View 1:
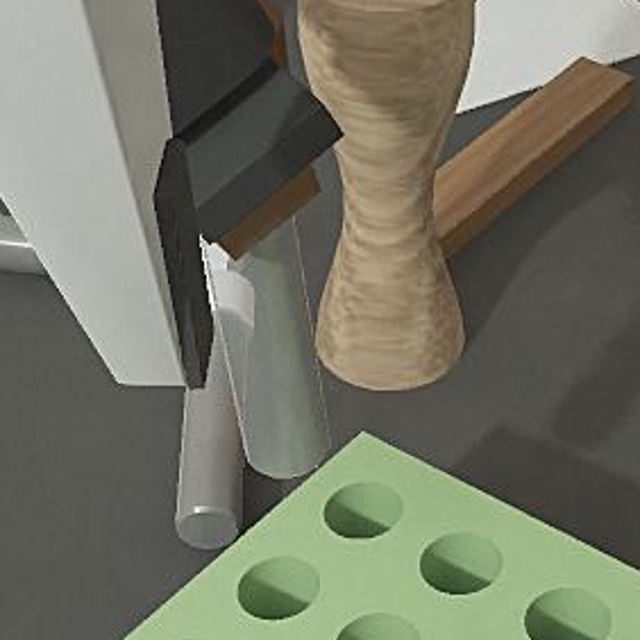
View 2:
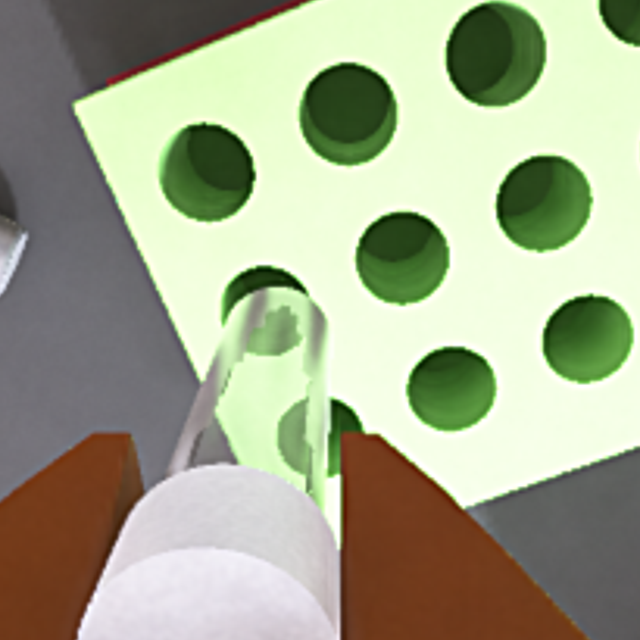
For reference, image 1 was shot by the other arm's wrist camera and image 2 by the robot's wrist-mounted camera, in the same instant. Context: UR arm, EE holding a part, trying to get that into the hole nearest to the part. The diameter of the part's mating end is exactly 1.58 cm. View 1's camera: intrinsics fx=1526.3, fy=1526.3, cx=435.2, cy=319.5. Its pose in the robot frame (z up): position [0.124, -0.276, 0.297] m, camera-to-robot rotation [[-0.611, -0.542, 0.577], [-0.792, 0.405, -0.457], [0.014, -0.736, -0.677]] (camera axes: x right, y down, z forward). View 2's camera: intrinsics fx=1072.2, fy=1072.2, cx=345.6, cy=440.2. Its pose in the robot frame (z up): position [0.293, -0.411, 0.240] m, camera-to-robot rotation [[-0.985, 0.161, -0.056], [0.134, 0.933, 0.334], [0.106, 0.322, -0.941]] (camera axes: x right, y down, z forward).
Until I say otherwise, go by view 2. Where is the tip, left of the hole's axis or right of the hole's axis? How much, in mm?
right, 5 mm
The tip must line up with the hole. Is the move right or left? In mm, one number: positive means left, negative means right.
5
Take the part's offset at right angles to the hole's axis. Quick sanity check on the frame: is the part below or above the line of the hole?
Above
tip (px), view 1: [289, 451]
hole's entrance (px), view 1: [278, 587]
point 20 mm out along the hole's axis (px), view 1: [264, 518]
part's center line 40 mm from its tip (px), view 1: [257, 279]
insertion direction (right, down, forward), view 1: [0.07, 0.78, 0.62]
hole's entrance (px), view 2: [266, 311]
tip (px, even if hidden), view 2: [278, 338]
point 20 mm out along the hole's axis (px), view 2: [257, 342]
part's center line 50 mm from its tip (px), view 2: [249, 472]
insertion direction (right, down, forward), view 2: [0.00, -0.36, 0.93]
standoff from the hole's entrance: 39 mm
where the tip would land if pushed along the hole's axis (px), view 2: [291, 279]
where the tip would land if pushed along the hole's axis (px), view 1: [314, 589]
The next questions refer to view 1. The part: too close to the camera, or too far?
Too close
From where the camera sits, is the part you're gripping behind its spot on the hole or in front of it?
In front
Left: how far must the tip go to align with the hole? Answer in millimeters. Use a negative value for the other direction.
7
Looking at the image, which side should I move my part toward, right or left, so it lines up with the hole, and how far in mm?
Left, 7 mm
